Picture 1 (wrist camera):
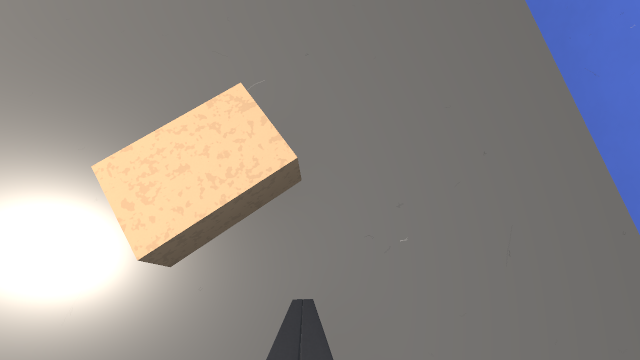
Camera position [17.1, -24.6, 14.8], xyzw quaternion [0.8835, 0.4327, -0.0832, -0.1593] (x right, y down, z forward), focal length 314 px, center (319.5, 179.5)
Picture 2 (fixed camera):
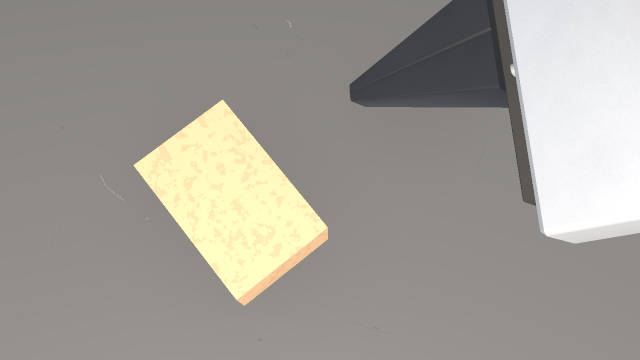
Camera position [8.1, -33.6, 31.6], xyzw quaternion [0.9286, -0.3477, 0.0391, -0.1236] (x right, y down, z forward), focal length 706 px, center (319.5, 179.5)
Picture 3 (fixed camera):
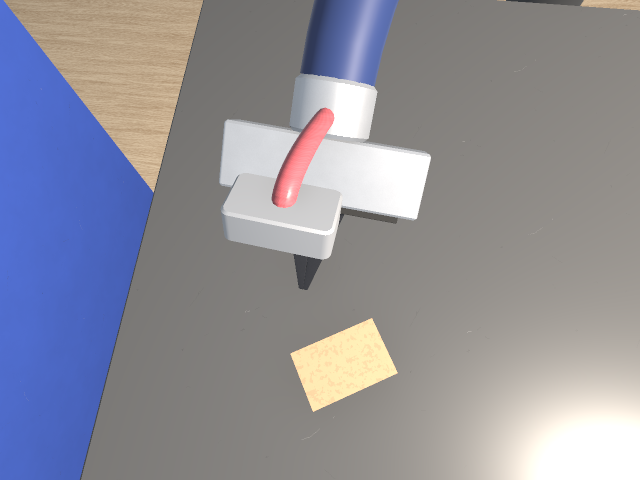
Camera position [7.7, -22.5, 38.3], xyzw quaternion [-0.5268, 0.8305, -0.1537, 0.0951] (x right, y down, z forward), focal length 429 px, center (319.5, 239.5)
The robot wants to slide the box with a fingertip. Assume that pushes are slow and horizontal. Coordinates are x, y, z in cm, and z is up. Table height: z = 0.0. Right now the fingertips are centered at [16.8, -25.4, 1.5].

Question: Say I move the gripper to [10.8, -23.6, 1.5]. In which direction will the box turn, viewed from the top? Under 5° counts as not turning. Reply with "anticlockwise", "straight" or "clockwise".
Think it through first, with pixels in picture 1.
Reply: The push goes from [303, 306] to [257, 170].
In picture 1, it goes mostly up.
The center of mass is at [205, 174].
The push's line passes right of the center of mass.
Pushing up, right of the center of mass, turns it counterclockwise.
Answer: anticlockwise

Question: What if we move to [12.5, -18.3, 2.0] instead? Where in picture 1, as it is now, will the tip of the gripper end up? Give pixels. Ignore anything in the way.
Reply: [370, 126]
